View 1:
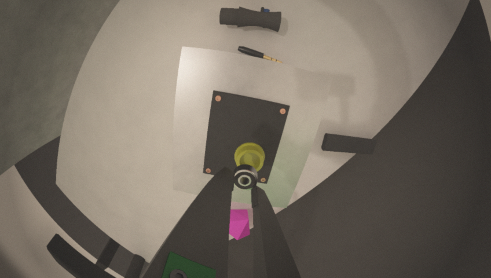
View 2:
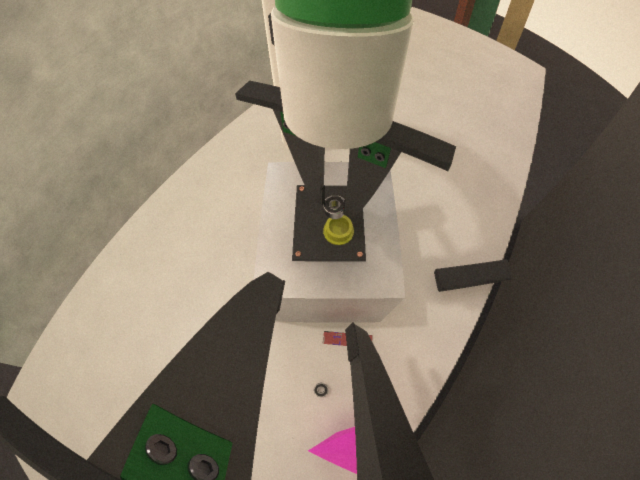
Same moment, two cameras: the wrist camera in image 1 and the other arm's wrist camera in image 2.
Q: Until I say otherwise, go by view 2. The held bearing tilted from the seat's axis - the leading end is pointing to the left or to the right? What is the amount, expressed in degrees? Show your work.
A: Leading end at (334, 209)
10 mm back along its center line: (334, 202)
If it were straight, that would be at (335, 203)
The difference has a component of 0.7 px to the left
At about 1.27 px/mm, that's 0.7 / 1.27 = 0.6 mm
Its rear end leans asin(0.6 / 10) = 3° that way, so its leading end points to the right
Final answer: Right, 3°
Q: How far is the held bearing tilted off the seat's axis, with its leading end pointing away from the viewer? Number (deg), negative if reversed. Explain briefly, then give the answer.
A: If it were straight, the held bearing would be seen about 32° from end-on
It's seen about 32° from end-on
Its rear end leans 32 - 32 = 0°
Final answer: 0
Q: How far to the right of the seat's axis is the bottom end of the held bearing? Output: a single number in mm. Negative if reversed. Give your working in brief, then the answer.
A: Leading end at (334, 209), seat at (339, 225)
Gap along the axis ≈ 23.7 mm
Pushed straight in, it lands at (334, 223)
Its miss has a component of 5.3 px to the left
Scale that way ≈ 1.13 px/mm
Offset = 5.3 / 1.13 = 4.7 mm
Final answer: -4.7
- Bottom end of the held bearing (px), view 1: (245, 174)
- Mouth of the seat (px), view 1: (249, 162)
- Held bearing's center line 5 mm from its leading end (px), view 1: (244, 178)
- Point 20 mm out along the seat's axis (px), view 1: (250, 175)
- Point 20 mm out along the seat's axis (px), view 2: (340, 214)
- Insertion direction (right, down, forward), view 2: [0.01, 0.44, 0.90]
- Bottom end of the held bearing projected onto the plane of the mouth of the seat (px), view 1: (245, 159)
